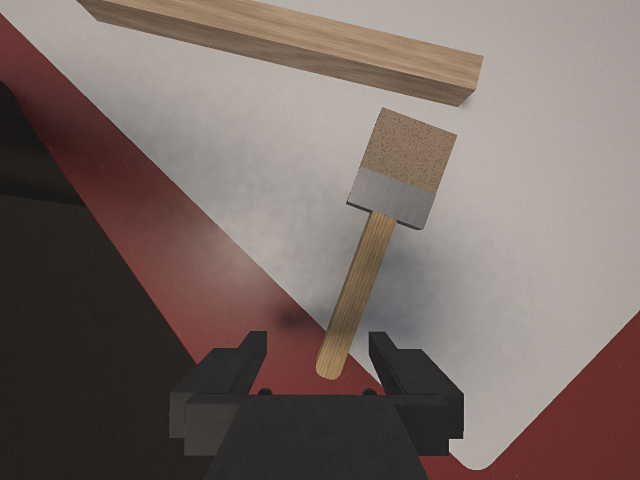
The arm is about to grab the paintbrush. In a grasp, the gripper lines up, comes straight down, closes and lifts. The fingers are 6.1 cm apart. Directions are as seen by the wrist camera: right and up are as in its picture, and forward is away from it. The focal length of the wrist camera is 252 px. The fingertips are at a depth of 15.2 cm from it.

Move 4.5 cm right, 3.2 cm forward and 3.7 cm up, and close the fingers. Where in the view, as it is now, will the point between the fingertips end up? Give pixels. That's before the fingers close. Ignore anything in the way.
(379, 273)

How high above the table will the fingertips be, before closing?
0.5 cm

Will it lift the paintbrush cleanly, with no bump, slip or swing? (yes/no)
yes

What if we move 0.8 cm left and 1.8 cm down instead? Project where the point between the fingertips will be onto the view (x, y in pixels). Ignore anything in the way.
(304, 371)
